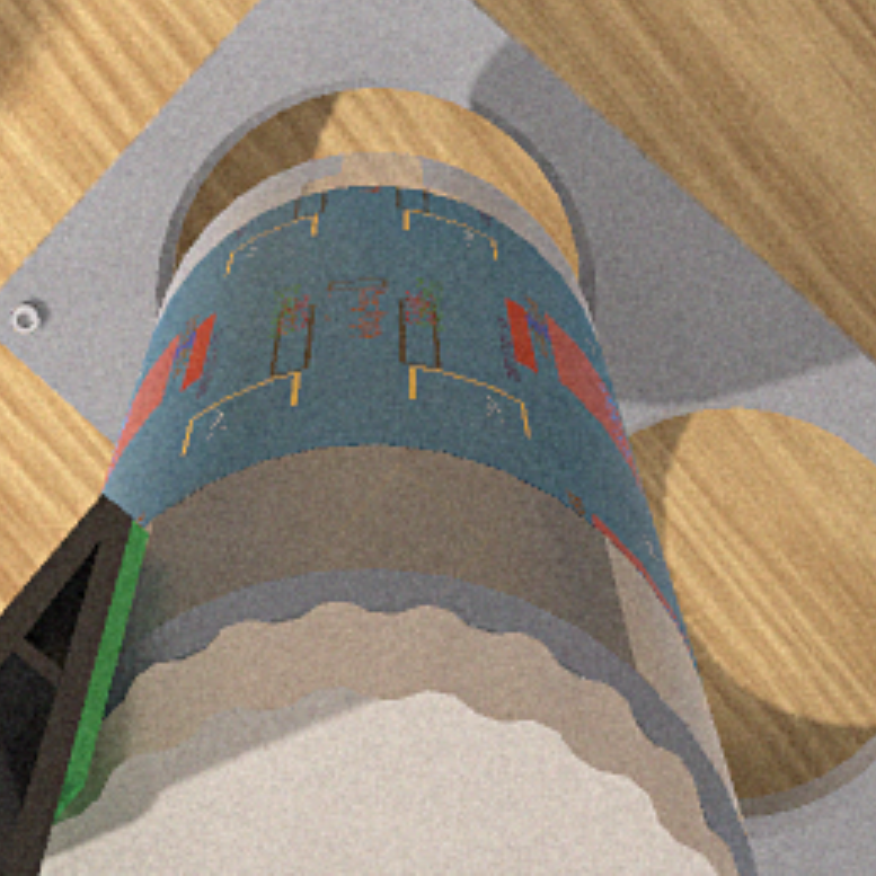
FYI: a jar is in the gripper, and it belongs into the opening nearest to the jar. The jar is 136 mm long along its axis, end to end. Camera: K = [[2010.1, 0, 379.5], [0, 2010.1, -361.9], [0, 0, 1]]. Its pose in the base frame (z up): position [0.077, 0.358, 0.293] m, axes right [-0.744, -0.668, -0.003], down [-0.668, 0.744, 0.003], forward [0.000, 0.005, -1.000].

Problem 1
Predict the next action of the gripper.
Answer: It's lined up and straight, so push it straight in.
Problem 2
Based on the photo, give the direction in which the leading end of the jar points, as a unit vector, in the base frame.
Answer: [0.00, 0.00, -1.00]
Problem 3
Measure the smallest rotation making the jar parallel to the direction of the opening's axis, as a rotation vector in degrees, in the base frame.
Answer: [0, 0, 0]
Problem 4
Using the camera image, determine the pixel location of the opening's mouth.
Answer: [376, 297]
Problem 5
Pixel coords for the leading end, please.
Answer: [374, 369]
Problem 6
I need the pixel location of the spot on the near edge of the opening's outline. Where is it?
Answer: [379, 91]
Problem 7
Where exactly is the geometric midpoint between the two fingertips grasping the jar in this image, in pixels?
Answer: [375, 826]
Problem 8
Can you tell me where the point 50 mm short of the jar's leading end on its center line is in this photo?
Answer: [372, 535]
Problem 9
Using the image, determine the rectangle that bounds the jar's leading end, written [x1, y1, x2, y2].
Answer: [168, 163, 581, 575]
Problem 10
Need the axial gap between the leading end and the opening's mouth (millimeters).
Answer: 30.7 mm
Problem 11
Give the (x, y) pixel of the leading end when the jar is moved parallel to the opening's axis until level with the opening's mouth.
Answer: [375, 294]
